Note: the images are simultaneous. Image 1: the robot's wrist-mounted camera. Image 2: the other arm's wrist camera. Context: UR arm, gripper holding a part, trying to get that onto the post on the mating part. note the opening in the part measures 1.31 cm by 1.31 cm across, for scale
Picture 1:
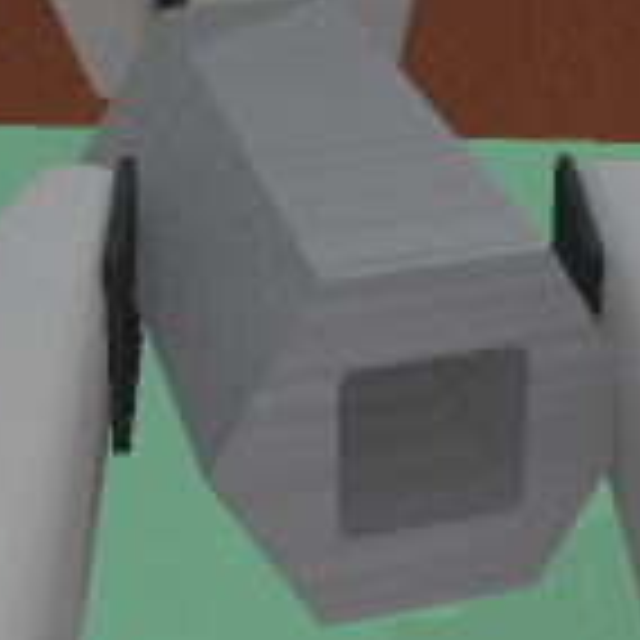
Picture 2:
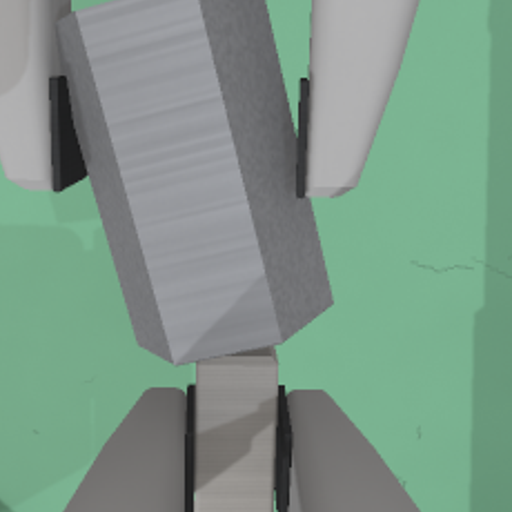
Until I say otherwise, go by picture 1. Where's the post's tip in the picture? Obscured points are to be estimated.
(249, 151)
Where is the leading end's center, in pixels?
(250, 135)
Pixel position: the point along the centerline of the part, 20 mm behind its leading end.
(311, 239)
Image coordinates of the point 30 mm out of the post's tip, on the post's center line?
(245, 329)
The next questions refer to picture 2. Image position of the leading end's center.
(234, 326)
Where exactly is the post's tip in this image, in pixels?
(236, 345)
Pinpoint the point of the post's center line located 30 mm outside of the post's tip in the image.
(240, 153)
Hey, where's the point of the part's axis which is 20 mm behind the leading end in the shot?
(201, 199)
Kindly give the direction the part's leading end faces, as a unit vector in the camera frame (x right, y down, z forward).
[0.25, 0.93, 0.26]
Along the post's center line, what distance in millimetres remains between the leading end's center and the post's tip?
4.3 mm
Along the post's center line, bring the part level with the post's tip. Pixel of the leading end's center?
(233, 353)
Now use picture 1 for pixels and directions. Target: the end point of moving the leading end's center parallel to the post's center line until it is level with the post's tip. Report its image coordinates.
(250, 114)
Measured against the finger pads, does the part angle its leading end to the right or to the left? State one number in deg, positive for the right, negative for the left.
-15
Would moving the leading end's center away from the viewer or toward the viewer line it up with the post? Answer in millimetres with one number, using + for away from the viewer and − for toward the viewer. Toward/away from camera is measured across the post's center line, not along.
3.8
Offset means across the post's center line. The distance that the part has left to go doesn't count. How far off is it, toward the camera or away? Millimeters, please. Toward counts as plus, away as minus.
+3.8 mm
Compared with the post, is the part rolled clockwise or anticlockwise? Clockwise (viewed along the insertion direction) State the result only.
Clockwise
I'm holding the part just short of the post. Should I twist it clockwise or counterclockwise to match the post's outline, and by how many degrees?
Counterclockwise, 5 degrees.
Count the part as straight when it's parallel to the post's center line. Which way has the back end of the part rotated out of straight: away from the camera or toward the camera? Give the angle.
Toward the camera, 2°
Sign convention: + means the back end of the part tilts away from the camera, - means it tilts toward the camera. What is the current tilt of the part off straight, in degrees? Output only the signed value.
-2
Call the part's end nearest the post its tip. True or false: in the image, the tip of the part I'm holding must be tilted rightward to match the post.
True
